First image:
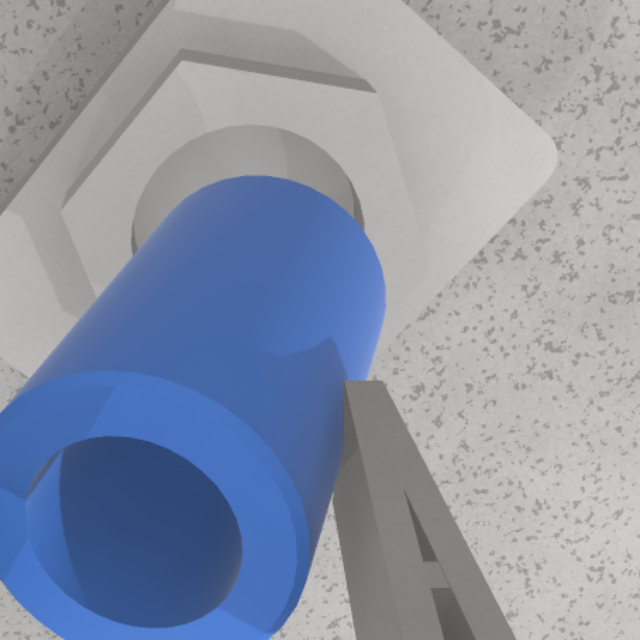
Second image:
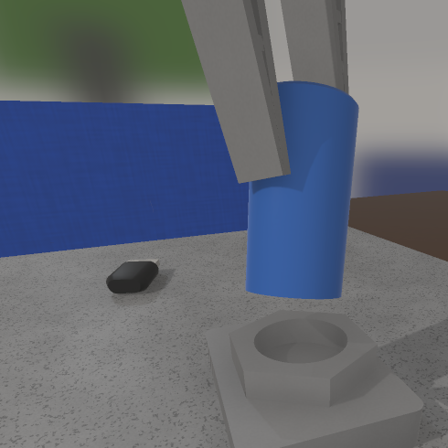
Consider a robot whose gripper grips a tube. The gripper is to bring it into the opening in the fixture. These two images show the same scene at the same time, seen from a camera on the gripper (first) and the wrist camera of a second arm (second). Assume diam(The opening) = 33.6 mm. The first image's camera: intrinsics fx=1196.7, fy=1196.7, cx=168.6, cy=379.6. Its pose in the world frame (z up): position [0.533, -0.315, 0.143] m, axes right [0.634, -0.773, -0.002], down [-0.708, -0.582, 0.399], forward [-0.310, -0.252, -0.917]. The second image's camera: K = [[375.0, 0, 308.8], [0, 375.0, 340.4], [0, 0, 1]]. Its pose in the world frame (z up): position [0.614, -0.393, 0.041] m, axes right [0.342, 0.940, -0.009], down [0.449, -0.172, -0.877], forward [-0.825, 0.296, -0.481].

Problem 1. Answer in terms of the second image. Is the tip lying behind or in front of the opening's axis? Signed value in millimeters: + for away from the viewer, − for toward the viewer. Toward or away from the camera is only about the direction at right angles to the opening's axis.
+0.3

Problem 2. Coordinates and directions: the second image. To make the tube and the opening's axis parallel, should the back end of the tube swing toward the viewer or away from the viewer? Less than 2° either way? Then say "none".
toward

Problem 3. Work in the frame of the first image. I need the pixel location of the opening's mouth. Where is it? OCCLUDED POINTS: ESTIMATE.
[247, 241]

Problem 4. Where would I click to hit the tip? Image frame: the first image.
[262, 294]

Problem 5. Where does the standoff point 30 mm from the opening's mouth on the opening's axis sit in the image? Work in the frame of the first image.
[262, 314]

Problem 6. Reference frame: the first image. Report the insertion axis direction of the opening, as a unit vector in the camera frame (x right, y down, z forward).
[0.00, -0.40, 0.92]

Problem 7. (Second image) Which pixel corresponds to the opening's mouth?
[300, 338]

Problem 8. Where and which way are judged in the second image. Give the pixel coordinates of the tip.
[293, 292]

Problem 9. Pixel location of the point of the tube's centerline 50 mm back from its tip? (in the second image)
[304, 129]

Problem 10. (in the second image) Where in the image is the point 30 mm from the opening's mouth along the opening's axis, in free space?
[299, 256]

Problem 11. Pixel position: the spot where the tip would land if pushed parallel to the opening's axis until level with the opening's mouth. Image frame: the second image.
[295, 338]

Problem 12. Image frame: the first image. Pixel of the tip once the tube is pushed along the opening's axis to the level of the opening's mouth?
[253, 253]
